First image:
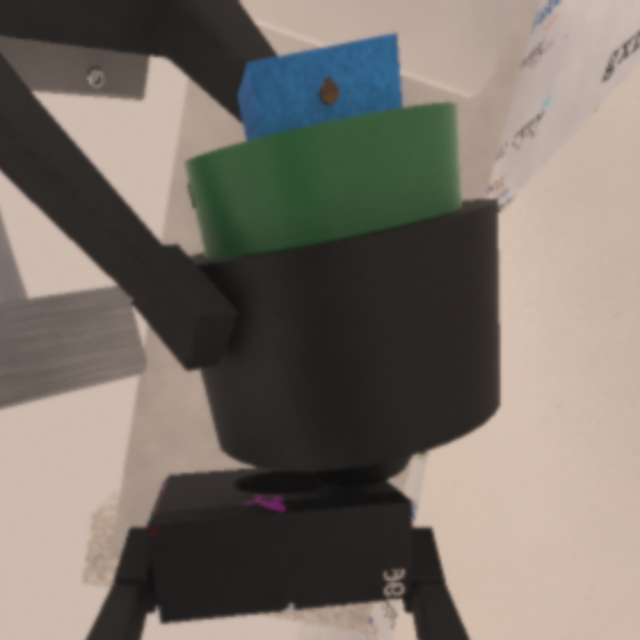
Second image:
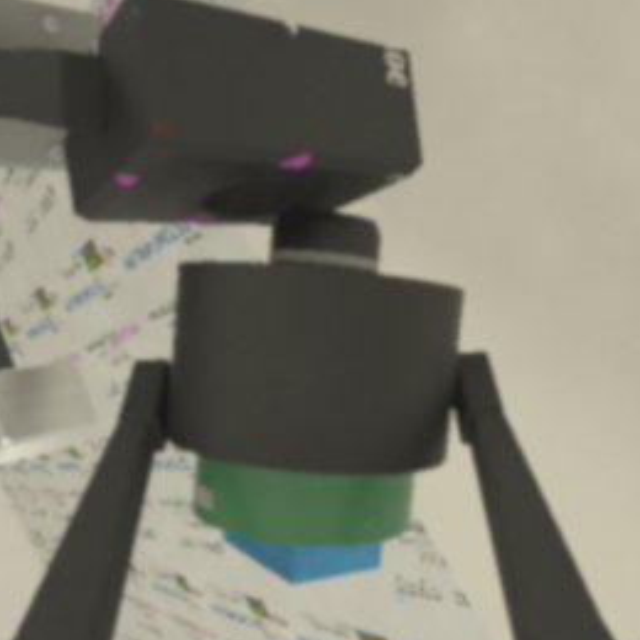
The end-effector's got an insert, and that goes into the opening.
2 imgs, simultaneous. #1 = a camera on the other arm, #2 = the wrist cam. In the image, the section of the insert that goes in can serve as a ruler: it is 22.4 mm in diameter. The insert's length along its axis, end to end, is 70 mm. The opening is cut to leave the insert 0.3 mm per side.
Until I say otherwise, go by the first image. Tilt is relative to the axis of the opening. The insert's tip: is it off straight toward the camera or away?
Away, by 12°.

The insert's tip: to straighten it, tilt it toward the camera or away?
Toward, by 12°.

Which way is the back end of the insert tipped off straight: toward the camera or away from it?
The back end is tipped toward the camera.

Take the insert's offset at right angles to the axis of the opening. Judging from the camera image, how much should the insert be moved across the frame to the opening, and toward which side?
16 mm toward the left

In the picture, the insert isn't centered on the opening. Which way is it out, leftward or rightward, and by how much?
Rightward, 16 mm

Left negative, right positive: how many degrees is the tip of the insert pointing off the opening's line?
7°

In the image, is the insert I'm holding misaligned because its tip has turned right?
Yes

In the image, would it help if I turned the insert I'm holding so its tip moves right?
No
